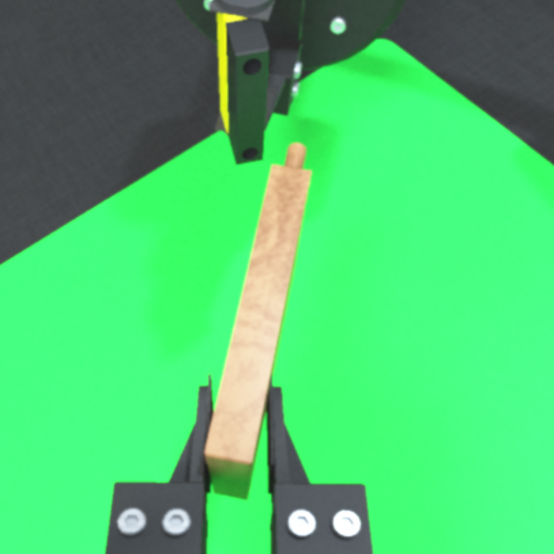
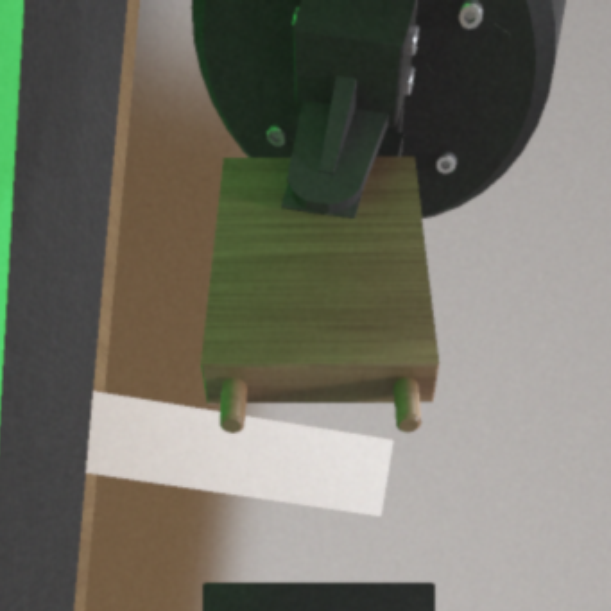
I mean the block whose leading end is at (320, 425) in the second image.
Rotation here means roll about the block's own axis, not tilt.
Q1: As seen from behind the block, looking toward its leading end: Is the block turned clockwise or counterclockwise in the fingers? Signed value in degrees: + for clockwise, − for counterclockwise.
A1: 0
